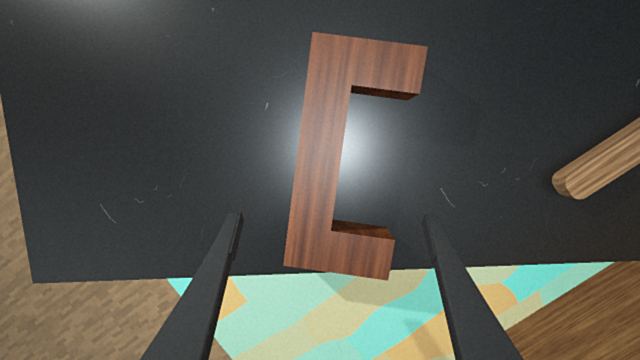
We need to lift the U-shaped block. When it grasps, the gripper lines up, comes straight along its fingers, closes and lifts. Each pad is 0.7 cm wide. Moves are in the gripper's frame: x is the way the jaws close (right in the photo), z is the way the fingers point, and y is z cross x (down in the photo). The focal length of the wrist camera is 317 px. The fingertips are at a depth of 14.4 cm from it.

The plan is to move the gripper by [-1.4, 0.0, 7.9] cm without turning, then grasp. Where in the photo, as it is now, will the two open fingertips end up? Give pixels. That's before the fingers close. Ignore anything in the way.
[246, 115] and [376, 115]

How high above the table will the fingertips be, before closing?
0.8 cm

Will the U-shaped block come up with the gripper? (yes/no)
yes
